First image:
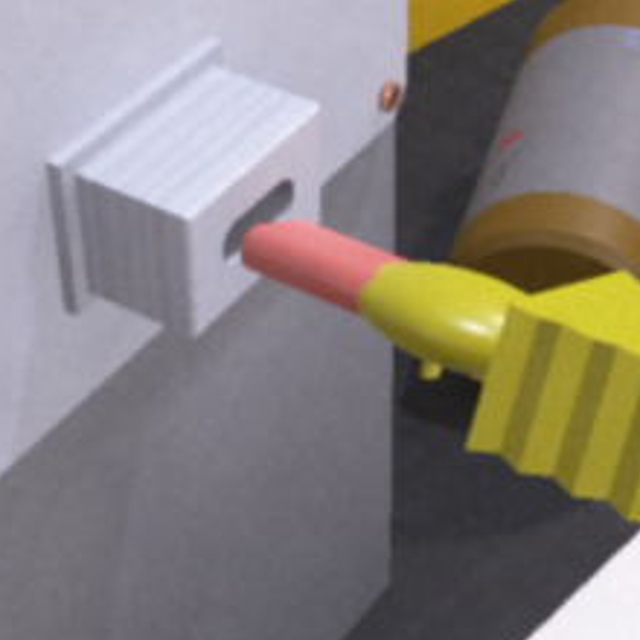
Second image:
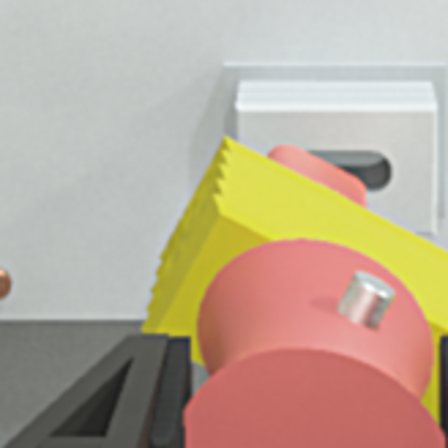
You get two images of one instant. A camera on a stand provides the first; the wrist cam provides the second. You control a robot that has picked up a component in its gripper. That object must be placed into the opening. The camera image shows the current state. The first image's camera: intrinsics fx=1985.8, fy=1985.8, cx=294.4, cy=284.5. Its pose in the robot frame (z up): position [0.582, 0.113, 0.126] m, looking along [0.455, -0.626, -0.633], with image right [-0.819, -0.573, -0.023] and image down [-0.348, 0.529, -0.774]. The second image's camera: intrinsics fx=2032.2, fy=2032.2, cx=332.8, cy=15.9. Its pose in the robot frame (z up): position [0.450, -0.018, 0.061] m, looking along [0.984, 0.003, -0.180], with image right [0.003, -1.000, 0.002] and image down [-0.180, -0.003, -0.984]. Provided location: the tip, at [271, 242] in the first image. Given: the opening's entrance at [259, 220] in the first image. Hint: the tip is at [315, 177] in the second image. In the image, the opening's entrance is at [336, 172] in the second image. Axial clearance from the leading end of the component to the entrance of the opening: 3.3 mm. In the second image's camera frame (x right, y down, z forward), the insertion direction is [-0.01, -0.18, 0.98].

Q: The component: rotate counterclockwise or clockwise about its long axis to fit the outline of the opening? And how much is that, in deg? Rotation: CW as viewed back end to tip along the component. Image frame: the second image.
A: Counterclockwise, 28.1 deg
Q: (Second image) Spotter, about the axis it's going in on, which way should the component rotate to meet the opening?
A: Counterclockwise
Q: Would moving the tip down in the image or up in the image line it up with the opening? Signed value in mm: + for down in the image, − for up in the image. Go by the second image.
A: 0.2
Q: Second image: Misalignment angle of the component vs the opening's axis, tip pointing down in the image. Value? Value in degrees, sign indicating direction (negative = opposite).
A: 0.0
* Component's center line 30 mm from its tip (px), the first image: [529, 346]
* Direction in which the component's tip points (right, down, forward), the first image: [-0.83, -0.34, 0.45]
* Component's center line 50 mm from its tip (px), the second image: [315, 319]
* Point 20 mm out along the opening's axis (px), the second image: [338, 219]
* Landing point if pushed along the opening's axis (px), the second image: [315, 170]
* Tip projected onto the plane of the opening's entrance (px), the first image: [245, 231]
